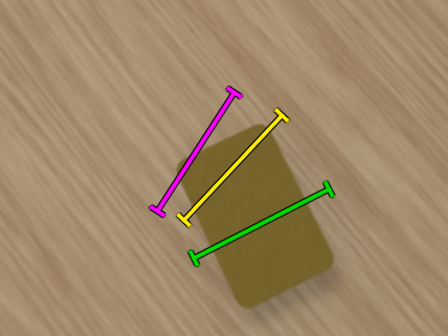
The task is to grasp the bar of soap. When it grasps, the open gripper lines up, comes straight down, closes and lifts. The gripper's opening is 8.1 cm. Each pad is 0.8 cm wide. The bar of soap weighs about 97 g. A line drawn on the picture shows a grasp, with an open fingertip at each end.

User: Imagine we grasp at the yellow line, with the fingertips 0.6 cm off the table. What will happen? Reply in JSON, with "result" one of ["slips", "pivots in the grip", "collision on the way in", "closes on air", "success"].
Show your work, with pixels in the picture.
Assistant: Open fingertips: [184, 220] and [281, 115]
Way in: clear.
The fingers overlap it by 1.9 cm from their tips.
Width at the pads: 6.0 cm
Once gripped, the pads press on it about 15° from head-on.
Weight: about 97 g
Center of mass: [254, 216], 3.0 cm horizontally from the middle of where it's gripped
The pads can hold that.
Answer: {"result": "success"}
